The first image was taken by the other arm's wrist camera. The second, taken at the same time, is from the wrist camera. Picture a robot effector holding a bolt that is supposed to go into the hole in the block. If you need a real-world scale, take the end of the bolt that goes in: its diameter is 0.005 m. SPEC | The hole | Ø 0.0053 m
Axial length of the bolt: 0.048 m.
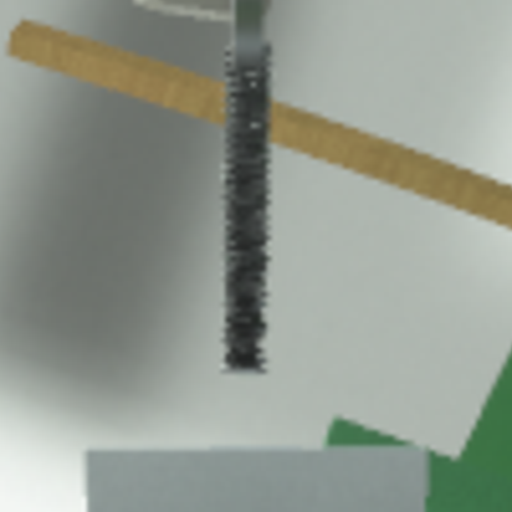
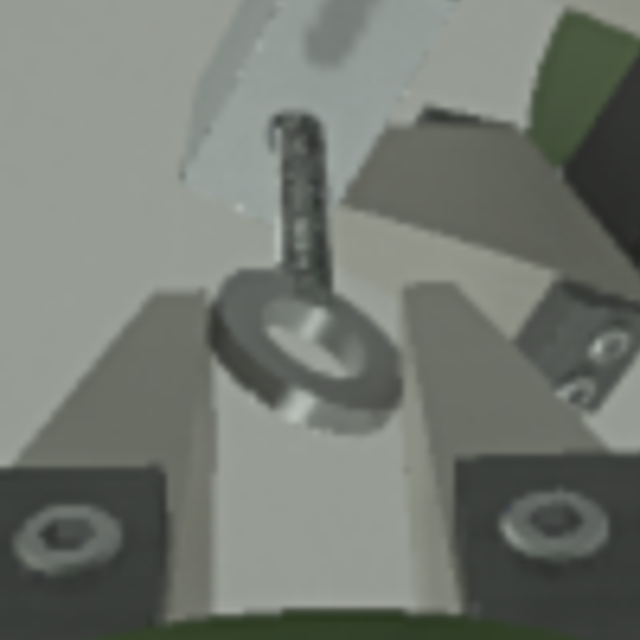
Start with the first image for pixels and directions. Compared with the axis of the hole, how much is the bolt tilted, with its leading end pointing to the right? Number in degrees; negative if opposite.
-1
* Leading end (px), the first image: [243, 374]
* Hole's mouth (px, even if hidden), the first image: [202, 448]
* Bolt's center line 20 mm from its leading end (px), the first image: [246, 176]
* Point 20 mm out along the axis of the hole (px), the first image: [202, 248]
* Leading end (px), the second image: [300, 132]
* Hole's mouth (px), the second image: [289, 134]
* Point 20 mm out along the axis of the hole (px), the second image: [283, 229]
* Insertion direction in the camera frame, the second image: [0.04, -0.50, 0.86]
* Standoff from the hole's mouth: 7.4 mm
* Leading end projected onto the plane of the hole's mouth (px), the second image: [301, 100]
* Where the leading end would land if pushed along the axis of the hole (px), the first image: [243, 448]
